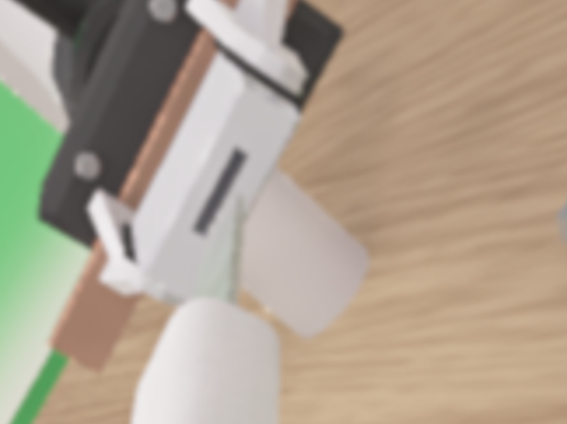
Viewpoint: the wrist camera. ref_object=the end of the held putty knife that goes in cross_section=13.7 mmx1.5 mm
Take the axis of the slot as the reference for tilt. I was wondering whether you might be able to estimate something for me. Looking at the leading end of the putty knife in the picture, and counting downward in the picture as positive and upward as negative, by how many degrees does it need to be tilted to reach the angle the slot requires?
+14°

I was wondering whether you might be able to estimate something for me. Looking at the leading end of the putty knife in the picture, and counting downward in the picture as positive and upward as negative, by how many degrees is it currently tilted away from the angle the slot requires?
-14°

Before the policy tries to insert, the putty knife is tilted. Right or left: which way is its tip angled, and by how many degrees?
Right, 8 degrees

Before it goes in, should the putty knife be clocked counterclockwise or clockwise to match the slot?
clockwise

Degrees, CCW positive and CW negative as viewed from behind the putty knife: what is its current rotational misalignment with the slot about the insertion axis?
5°
